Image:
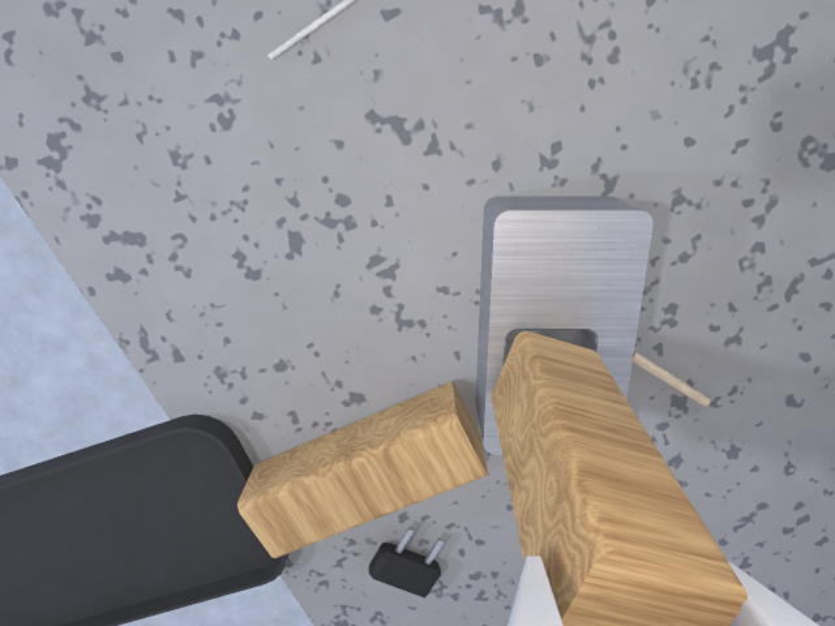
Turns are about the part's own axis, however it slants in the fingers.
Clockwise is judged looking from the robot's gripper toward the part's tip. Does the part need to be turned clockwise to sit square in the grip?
No
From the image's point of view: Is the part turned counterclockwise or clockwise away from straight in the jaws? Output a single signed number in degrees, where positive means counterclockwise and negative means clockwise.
-17
